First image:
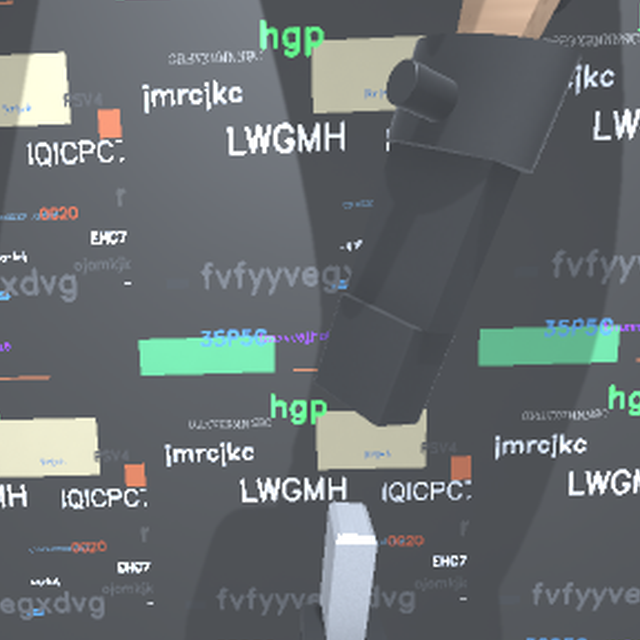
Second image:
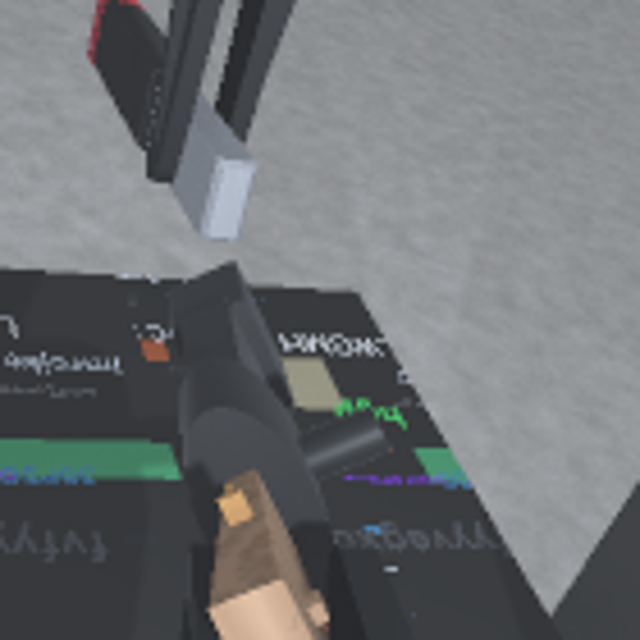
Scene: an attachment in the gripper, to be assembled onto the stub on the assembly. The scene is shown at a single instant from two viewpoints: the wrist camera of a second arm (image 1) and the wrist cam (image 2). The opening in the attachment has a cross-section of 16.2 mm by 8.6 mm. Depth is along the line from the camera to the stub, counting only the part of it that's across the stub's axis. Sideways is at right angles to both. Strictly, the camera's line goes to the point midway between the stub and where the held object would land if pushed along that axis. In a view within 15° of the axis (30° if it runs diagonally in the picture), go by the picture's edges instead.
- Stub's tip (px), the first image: (352, 517)
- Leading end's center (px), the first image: (364, 402)
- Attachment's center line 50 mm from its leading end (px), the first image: (466, 118)
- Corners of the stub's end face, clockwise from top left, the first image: (331, 500), (364, 502), (375, 537), (338, 535)
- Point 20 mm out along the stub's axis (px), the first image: (363, 415)
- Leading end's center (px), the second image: (225, 326)
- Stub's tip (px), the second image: (230, 204)
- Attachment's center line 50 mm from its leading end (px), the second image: (254, 477)
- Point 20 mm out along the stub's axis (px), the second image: (262, 252)
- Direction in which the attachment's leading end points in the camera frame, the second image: [0.01, -0.28, 0.96]
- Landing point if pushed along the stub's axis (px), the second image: (199, 276)
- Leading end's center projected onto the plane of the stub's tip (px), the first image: (354, 486)
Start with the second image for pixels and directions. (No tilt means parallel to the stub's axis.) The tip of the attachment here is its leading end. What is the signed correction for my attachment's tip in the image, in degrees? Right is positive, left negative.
-5°
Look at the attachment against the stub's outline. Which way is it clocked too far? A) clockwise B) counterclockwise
B
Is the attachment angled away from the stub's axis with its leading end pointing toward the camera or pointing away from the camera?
Away
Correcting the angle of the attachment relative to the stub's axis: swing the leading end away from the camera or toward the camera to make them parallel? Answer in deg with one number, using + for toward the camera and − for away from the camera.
12
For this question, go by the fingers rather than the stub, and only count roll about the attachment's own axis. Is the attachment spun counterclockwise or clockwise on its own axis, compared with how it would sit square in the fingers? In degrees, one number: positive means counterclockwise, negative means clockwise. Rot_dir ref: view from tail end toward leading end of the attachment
27
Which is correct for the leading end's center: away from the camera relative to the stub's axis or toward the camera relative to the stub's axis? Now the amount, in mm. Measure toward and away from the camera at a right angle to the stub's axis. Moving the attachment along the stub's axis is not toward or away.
Away, 9.2 mm
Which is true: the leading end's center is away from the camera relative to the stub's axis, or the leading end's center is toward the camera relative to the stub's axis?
Away
